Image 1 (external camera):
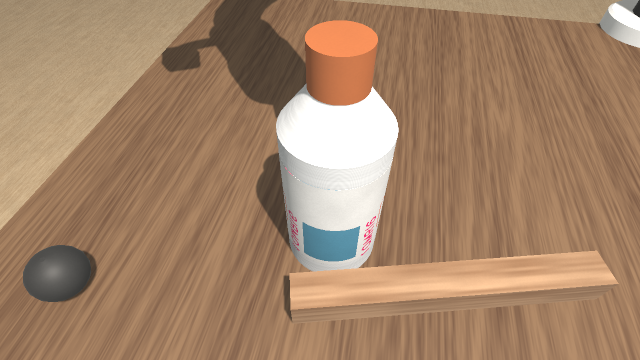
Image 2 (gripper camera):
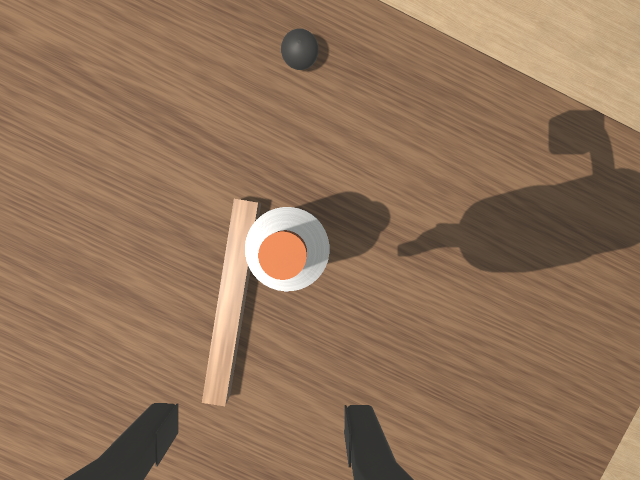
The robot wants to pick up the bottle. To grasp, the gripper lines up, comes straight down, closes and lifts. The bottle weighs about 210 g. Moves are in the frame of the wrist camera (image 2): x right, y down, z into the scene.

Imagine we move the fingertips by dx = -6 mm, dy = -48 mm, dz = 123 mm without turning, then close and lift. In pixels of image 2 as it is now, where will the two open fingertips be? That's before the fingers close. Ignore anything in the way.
(237, 256) and (323, 257)

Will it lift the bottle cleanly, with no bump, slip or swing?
Yes

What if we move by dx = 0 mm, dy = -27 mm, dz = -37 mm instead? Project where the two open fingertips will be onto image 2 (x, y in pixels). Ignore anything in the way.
(125, 369) and (353, 371)

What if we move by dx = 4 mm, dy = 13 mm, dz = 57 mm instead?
(230, 392) and (346, 393)

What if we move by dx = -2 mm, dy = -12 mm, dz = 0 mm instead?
(171, 382) and (336, 383)

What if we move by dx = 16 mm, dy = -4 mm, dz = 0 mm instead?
(227, 406) and (392, 407)

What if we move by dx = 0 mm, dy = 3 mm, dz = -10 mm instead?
(167, 441) and (346, 443)

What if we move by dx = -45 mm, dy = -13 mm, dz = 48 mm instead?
(115, 340) and (237, 342)
